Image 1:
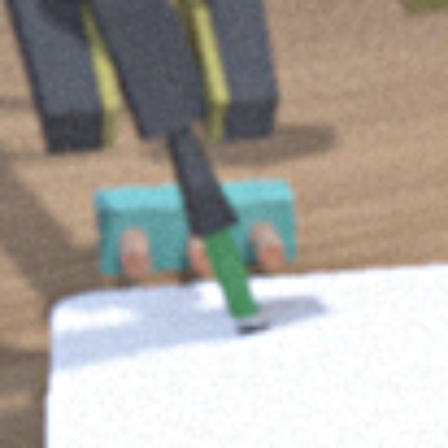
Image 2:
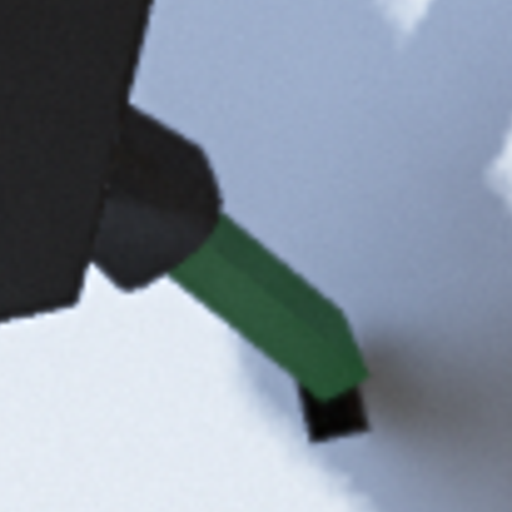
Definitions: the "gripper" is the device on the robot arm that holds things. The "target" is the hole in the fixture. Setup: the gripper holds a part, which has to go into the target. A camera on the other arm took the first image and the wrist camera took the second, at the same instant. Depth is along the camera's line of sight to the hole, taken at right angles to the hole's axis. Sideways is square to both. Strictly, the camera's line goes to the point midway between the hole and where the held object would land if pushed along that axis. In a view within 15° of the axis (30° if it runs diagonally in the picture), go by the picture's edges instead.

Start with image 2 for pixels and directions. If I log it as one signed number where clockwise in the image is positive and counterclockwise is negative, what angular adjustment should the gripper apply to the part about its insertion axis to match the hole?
14°
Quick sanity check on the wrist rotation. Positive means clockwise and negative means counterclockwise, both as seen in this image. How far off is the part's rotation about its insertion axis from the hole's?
-14°
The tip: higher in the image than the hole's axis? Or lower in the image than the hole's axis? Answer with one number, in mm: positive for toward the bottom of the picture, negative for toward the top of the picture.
-1.5
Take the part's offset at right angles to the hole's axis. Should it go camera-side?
No.
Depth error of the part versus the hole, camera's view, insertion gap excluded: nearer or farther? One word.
nearer
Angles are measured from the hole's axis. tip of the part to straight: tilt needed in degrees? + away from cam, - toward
+10°
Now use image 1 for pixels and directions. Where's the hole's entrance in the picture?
[253, 329]
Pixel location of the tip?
[247, 314]
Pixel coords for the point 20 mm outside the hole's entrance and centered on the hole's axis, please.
[245, 189]
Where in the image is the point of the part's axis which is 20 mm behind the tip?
[197, 182]
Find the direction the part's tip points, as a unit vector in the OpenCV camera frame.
[0.26, 0.85, 0.46]
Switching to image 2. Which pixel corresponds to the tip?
[336, 361]
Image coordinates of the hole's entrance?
[329, 394]
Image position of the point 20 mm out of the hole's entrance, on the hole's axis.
[63, 291]
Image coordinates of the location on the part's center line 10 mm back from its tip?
[203, 254]
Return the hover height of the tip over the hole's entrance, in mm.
1.7
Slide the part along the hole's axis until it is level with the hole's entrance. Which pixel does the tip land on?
[357, 370]
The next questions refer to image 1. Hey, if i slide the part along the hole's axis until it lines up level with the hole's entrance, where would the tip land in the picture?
[248, 326]
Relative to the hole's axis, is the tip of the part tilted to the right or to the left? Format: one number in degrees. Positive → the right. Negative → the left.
16
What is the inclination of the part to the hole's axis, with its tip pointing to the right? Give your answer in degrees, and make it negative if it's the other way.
16
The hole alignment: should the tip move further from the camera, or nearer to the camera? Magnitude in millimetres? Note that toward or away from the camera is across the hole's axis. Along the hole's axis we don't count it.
1.6 mm nearer
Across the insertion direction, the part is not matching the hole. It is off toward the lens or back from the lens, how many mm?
Back from the lens, 1.6 mm.
